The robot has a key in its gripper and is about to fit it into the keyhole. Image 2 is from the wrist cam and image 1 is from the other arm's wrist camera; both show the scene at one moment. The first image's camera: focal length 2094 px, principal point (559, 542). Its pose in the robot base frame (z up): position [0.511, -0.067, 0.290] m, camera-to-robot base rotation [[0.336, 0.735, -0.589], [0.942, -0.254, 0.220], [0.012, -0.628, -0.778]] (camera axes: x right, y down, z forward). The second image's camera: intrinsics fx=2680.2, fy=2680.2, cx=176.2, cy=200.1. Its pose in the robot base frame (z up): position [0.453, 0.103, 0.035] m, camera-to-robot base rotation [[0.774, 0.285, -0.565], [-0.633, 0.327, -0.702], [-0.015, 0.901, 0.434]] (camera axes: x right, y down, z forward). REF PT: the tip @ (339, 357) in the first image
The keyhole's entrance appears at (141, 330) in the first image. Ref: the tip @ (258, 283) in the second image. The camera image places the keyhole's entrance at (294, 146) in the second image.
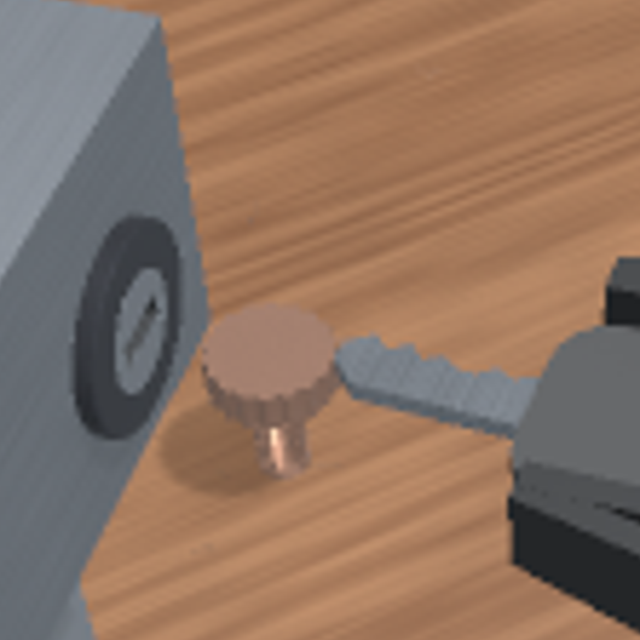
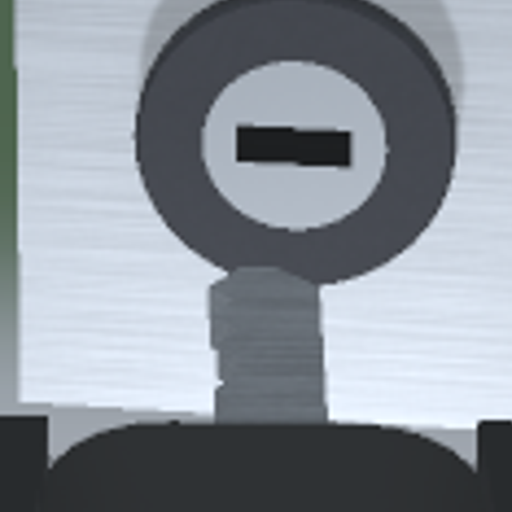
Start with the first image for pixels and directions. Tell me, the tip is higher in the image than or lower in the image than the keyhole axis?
Higher
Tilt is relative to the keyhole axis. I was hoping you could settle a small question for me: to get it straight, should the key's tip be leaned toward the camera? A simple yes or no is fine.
Yes
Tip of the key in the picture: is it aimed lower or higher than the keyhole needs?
higher
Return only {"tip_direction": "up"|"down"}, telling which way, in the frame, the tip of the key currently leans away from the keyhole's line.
{"tip_direction": "up"}
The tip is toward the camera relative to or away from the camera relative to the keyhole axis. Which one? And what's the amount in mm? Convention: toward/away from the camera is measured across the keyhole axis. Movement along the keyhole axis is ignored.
Away, 0.5 mm
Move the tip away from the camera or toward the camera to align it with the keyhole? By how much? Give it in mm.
Toward, 0.5 mm
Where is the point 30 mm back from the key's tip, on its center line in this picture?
(598, 422)
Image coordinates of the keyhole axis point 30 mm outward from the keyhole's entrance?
(398, 380)
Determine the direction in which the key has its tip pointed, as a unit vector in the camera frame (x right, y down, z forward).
[-0.95, -0.25, 0.19]
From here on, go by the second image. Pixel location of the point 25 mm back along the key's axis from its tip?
(261, 467)
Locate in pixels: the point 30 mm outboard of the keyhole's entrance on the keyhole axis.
(270, 325)
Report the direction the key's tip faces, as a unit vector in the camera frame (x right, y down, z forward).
[0.02, -0.43, 0.90]
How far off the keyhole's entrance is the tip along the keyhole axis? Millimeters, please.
22.9 mm
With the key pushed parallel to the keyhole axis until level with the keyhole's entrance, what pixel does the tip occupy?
(278, 150)
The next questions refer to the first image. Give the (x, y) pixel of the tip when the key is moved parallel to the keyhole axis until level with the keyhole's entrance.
(144, 320)
